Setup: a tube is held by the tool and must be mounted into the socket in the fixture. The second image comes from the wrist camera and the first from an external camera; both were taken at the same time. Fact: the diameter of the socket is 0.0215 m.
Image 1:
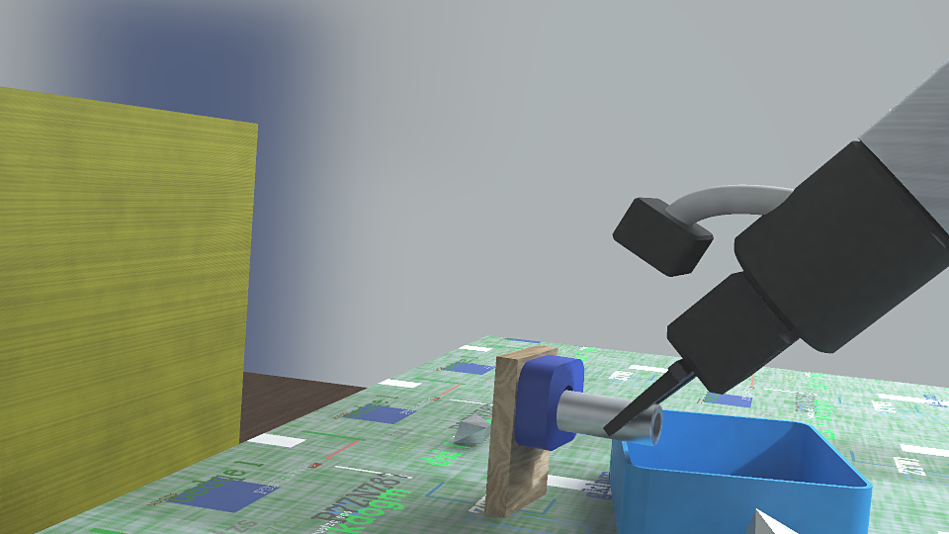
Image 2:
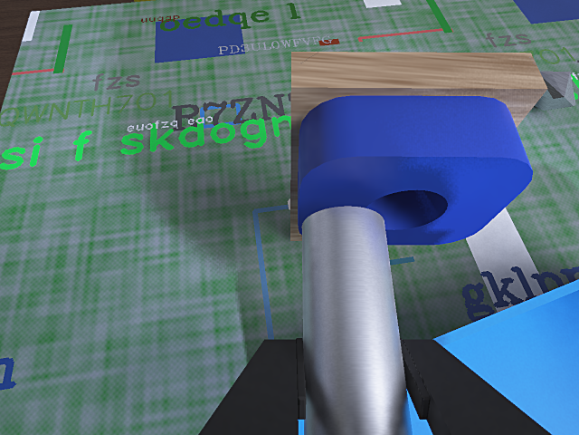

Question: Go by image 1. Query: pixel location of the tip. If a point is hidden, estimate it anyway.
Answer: [563, 410]
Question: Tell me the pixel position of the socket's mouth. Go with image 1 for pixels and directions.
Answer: [566, 405]
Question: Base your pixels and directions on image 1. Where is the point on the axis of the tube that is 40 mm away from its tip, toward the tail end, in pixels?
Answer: [638, 422]
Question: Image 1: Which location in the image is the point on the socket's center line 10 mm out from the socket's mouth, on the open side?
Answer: [584, 408]
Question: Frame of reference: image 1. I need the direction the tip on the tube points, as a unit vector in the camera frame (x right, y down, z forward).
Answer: [-0.90, -0.10, 0.42]
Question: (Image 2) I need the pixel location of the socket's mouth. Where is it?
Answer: [404, 212]
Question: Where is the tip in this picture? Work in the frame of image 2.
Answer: [342, 226]
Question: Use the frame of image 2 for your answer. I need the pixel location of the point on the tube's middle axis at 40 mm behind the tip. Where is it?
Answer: [354, 402]
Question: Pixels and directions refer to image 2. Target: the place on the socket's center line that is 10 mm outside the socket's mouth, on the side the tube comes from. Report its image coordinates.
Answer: [410, 246]
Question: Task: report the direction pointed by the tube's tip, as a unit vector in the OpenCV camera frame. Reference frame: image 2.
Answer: [0.01, -0.88, 0.47]
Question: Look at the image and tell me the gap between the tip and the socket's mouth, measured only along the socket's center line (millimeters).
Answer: 4.8 mm
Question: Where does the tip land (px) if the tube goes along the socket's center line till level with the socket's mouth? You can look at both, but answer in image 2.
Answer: [341, 210]
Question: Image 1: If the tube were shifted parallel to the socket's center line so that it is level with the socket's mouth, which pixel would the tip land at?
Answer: [555, 408]
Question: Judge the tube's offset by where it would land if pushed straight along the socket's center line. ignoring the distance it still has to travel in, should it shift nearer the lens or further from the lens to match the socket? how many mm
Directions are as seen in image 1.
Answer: further from the lens, 16.5 mm
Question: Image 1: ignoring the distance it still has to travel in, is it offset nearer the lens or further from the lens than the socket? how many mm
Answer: nearer the lens, 16.5 mm
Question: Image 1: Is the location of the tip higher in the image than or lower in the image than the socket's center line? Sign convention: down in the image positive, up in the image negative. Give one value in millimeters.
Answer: 2.8
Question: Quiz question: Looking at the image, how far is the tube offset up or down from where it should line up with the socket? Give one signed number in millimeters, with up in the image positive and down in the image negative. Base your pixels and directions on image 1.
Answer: -2.8 mm
